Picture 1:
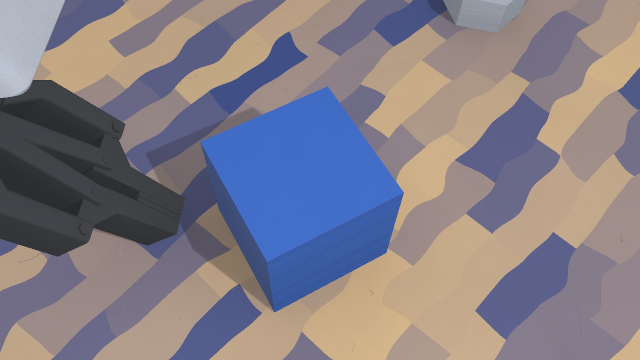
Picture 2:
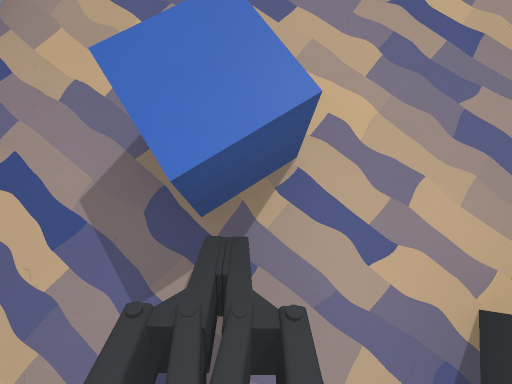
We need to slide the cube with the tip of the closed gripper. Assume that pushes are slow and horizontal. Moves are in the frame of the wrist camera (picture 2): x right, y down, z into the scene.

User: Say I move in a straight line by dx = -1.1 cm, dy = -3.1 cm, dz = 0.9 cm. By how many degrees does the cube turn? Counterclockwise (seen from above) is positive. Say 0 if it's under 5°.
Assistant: -19
